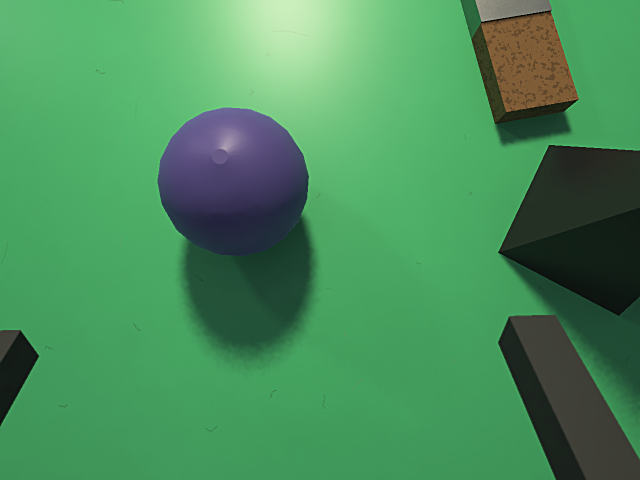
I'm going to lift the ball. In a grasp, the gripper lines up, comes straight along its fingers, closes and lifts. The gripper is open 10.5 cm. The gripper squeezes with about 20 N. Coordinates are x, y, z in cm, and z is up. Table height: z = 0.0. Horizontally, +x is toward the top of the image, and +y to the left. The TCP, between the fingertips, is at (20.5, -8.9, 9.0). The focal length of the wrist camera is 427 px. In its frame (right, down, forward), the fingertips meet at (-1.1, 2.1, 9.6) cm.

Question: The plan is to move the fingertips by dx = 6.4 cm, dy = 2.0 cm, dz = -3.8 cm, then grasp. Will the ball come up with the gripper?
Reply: No

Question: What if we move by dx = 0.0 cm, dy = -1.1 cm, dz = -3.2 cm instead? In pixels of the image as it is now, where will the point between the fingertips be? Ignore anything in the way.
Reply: (316, 328)

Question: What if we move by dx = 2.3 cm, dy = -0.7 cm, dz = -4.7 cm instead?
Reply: (306, 257)

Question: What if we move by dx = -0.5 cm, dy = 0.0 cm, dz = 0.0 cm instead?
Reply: (269, 357)

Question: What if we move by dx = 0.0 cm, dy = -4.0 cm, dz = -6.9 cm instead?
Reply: (392, 325)

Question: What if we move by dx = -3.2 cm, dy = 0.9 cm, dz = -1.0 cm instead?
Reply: (232, 471)

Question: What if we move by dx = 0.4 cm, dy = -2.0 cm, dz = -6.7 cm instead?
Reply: (338, 314)

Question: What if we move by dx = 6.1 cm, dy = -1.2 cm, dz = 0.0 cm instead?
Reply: (322, 82)
